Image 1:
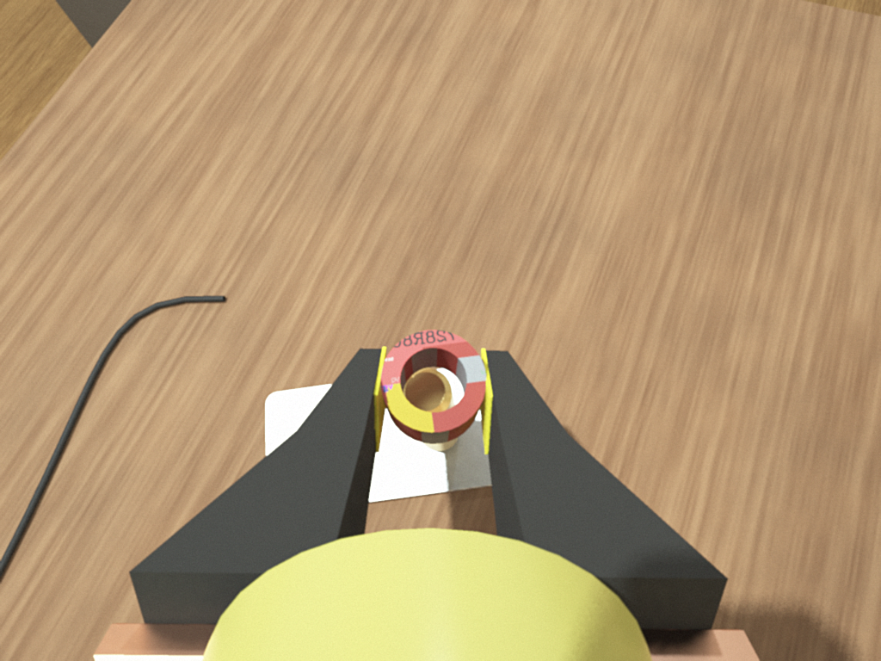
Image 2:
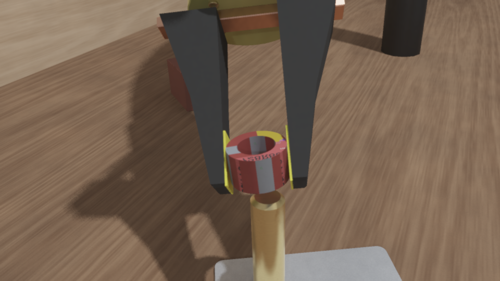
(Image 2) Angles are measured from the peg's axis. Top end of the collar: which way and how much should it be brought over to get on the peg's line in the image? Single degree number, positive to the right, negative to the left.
5°

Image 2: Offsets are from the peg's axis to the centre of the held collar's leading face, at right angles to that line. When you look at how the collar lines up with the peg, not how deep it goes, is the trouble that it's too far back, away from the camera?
Yes

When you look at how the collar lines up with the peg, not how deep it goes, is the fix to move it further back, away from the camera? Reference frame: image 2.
No

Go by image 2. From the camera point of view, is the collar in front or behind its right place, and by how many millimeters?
Behind, 4 mm

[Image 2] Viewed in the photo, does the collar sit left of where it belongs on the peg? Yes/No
Yes

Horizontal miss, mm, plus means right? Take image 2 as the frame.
-3 mm

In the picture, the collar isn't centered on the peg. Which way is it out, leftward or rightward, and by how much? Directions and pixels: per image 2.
Leftward, 3 mm
